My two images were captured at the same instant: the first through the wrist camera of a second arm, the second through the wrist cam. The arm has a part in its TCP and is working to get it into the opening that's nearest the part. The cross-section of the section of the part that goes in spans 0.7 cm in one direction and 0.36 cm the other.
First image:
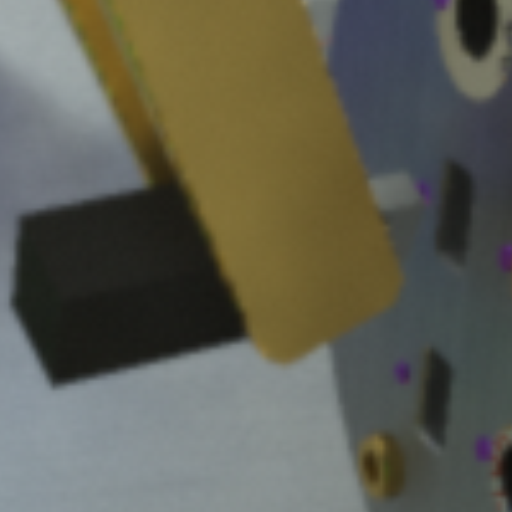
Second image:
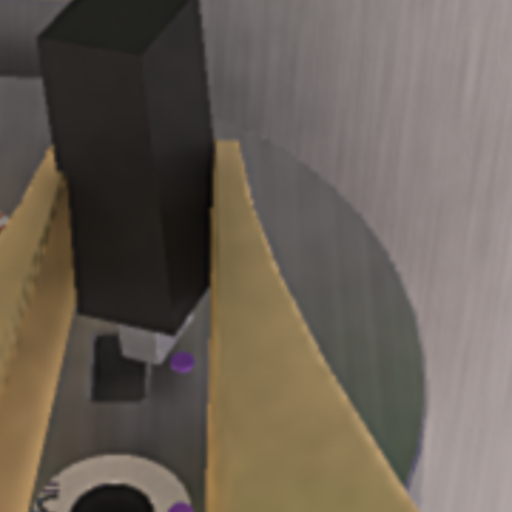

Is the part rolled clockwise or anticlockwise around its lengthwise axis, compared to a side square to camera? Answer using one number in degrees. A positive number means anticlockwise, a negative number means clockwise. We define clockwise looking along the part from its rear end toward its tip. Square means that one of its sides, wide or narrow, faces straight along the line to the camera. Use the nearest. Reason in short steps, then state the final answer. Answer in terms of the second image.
Across its tip, its midline runs from (140,331) to (177,340)
Square to the camera, that would run from (137,339) to (179,333)
So it's rolled about 31° clockwise
Answer: -31

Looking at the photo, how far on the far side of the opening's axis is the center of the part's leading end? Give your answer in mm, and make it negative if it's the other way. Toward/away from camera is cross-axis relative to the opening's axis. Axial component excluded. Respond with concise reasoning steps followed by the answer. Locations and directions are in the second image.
The second image: tip at (158,336), opening at (119,364)
The first image: tip at (407,215), opening at (454,216)
Let g be the gap along the axis, d the offset away from the second image's camera, and s the offset to the right in the second image
s ≈ 3.5 mm
In the second image it looks 2.1 mm out along the axis: 0.69 g + 0.72 d - 0.01 s = 2.1
In the first image it looks -0.4 mm across the axis (down is positive): 0.94 d - 0.33 s = -0.4
Solving: g = 2.3 mm, d = 0.8 mm
Answer: 0.8

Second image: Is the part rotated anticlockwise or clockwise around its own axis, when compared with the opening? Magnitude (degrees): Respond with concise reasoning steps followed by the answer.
Across its tip, its midline runs from (140,331) to (177,340)
Matched to the opening, that would run from (137,337) to (179,334)
So it's rolled about 25° clockwise
Answer: 25 deg clockwise

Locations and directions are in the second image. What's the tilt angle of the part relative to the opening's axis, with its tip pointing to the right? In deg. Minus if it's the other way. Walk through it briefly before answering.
Tip at (158,336)
30 mm back along its center line: (122,42)
If it were straight, that would be at (145,62)
The difference has a component of 22.1 px to the left
At about 12.83 px/mm, that's 22.1 / 12.83 = 1.7 mm
Its rear end leans asin(1.7 / 30) = 3° that way, so its tip points to the right
Answer: 3

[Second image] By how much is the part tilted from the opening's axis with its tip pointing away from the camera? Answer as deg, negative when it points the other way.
-6

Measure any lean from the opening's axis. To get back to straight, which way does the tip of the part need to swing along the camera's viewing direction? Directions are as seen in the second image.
Away from the camera

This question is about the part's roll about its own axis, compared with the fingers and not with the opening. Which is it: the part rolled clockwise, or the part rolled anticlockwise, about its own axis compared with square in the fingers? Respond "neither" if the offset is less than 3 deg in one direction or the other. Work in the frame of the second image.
Clockwise
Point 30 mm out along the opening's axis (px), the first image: (101,251)
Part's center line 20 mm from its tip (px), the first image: (186,267)
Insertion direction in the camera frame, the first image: [0.93, -0.13, 0.34]
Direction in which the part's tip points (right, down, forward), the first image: [0.91, -0.25, 0.34]
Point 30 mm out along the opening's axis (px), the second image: (101,95)
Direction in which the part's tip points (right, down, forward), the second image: [0.06, 0.86, 0.51]
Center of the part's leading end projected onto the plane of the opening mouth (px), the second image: (159,355)
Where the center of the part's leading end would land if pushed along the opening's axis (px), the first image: (433,213)

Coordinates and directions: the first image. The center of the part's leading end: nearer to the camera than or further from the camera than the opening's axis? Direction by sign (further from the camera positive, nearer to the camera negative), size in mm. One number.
3.6
